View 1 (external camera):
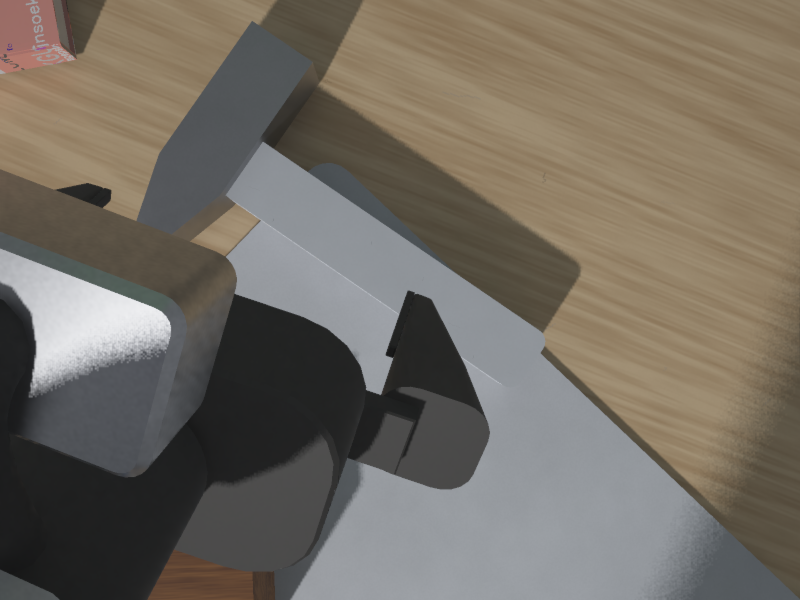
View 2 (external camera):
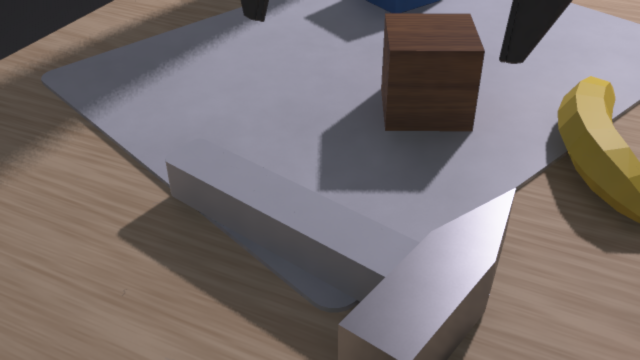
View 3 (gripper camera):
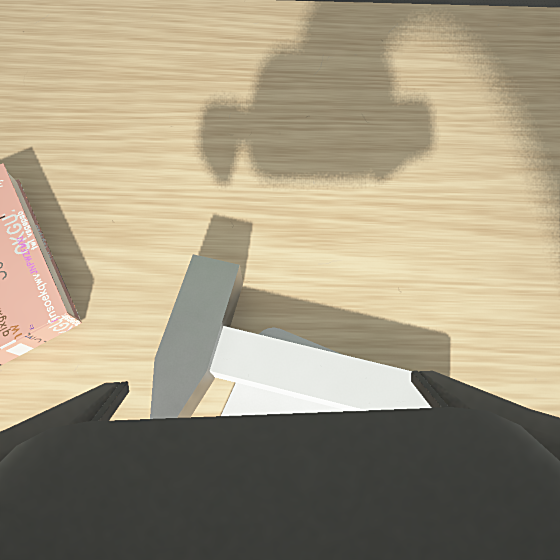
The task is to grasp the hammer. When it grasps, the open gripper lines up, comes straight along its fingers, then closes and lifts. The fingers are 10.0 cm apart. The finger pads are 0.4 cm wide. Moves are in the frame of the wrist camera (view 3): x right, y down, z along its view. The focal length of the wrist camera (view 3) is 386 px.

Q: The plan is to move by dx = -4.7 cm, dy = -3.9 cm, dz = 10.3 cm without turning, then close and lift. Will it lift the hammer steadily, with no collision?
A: No
